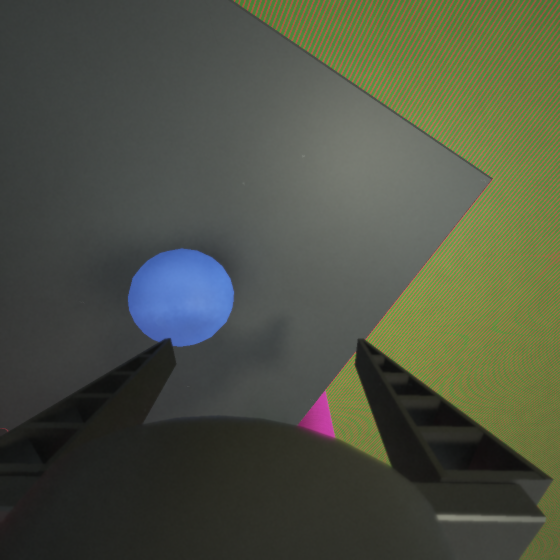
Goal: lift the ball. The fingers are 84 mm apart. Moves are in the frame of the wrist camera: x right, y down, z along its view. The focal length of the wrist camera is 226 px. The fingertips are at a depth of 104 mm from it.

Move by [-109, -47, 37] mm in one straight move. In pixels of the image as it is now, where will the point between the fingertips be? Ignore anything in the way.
[93, 258]

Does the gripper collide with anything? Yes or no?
Yes
